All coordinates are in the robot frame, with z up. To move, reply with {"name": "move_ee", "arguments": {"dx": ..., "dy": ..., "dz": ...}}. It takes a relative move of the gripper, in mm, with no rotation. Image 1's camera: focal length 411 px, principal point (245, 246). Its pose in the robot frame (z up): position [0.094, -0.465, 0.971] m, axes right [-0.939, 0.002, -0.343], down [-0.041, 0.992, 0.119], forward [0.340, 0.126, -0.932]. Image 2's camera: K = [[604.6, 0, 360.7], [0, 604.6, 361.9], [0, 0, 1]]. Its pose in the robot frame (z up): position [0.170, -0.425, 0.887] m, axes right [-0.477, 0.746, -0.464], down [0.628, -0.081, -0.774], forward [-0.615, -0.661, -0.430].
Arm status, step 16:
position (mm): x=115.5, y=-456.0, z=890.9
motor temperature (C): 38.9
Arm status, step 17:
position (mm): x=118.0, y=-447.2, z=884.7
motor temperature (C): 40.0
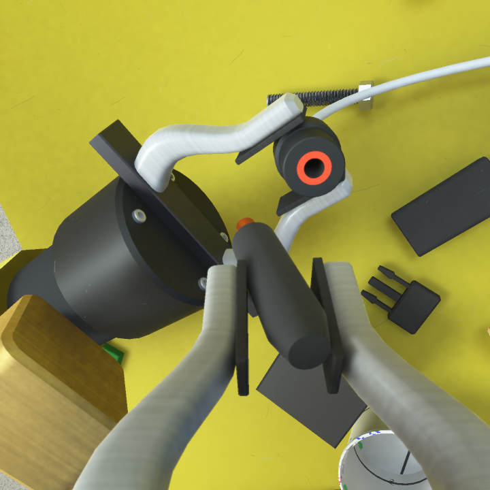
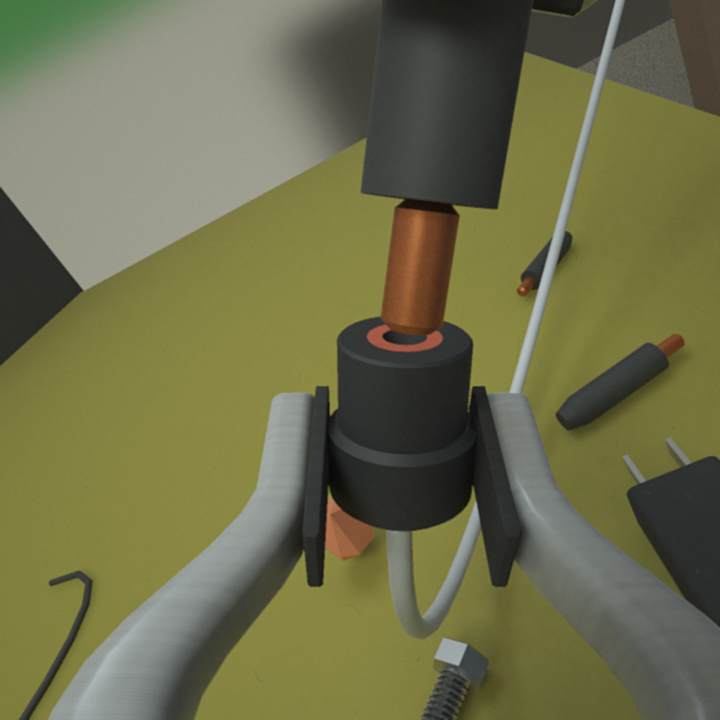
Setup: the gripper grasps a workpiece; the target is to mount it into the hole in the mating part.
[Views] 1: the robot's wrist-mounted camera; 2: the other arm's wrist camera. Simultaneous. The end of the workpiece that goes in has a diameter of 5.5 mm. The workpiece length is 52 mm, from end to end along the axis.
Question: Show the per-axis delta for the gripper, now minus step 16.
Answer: x=2.5, y=8.8, z=-6.2

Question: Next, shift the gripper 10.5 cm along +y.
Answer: {"name": "move_ee", "arguments": {"dx": 0.0, "dy": 105.0, "dz": 0.0}}

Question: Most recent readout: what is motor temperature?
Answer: 40.0 C
